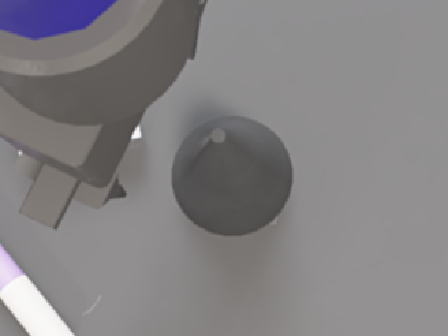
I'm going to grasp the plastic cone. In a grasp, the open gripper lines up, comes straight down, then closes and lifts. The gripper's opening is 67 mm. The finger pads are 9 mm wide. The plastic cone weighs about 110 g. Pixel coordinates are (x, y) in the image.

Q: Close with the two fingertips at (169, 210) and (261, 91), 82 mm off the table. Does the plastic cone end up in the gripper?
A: Yes.
